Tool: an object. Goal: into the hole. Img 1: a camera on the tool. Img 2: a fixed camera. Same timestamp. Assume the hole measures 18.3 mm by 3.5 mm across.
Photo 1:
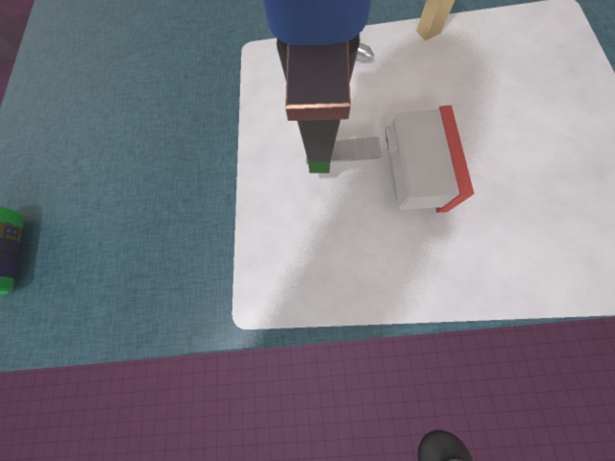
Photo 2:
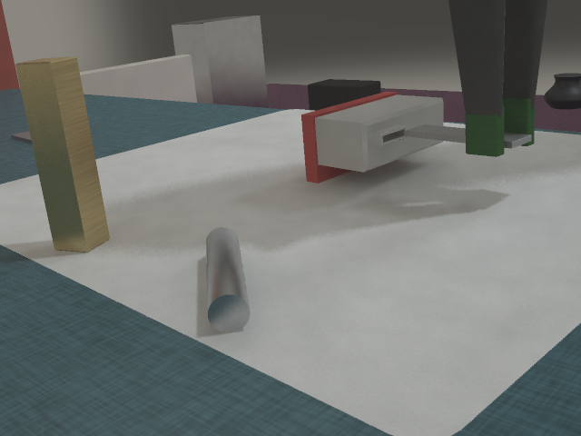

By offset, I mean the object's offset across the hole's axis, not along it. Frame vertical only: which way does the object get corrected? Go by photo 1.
Toward the top
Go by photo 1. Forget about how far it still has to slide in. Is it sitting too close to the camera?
Yes
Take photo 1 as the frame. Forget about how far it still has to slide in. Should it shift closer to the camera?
No
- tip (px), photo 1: (379, 147)
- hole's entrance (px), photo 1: (386, 139)
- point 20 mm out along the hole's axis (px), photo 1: (361, 142)
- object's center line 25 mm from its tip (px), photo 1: (347, 150)
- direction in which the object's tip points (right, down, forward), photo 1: [0.99, -0.07, -0.08]
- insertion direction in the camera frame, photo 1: [0.99, -0.07, -0.08]
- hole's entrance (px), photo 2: (394, 135)
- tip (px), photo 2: (414, 130)
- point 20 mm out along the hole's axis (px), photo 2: (426, 139)
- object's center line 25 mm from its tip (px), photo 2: (456, 134)
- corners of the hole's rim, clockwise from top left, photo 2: (382, 136), (404, 128), (404, 135), (383, 143)
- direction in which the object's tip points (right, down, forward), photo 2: [-0.70, -0.18, 0.69]
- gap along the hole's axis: 0.7 cm
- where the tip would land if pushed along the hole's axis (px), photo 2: (403, 129)
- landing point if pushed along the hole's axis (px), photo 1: (388, 146)
